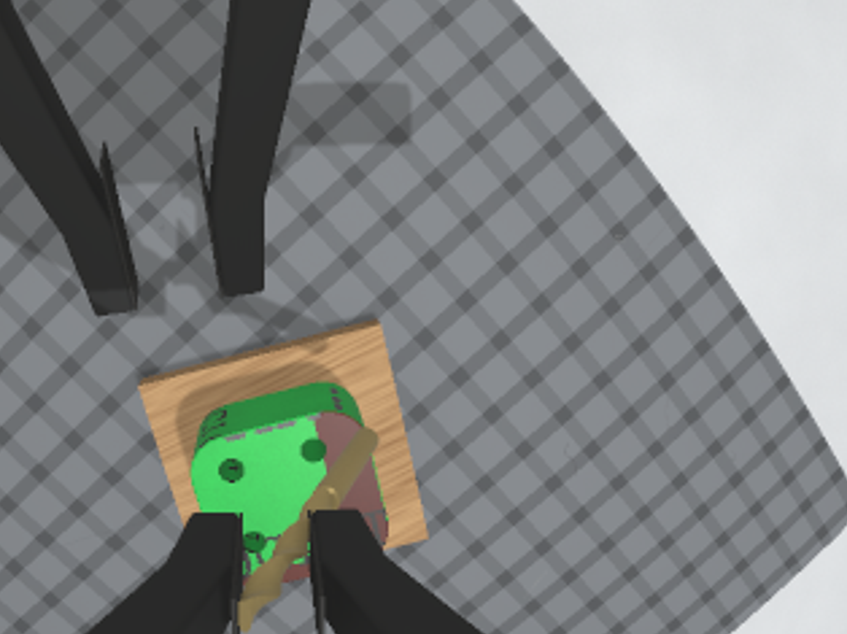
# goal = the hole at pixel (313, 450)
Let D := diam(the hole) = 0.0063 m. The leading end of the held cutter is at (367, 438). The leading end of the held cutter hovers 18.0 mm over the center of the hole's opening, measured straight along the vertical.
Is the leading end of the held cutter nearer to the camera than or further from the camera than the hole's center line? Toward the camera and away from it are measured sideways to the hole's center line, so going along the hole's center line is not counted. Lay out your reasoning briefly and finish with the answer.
Leading end at (367, 438), hole at (313, 450)
Gap along the axis ≈ 18.0 mm
Pushed straight in, it lands at (358, 411)
Its miss has a component of 28.3 px nearer to the camera
Scale that way ≈ 3.96 px/mm
Offset = 28.3 / 3.96 = 7.1 mm
So: Nearer
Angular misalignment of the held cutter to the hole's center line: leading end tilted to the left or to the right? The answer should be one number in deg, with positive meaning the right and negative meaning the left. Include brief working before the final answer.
Leading end at (367, 438)
50 mm back along its center line: (295, 543)
If it were straight, that would be at (401, 549)
The difference has a component of 102.9 px to the left
At about 6.21 px/mm, that's 102.9 / 6.21 = 16.6 mm
Its rear end leans asin(16.6 / 50) = 19° that way, so its leading end points to the right
So: 19
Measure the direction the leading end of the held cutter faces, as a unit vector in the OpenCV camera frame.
[0.32, -0.25, 0.91]
